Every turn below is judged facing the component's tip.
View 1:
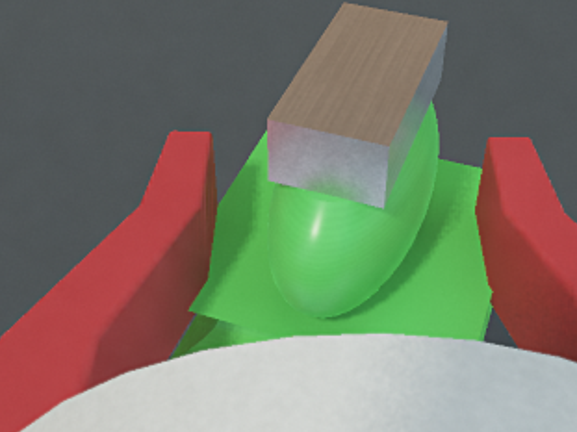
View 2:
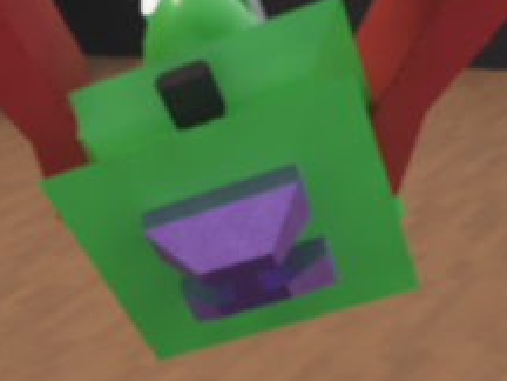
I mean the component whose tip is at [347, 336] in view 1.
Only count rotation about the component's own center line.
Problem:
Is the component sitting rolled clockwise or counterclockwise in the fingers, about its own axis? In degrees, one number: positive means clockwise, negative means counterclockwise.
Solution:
-19
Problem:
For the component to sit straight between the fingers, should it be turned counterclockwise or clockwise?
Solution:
clockwise
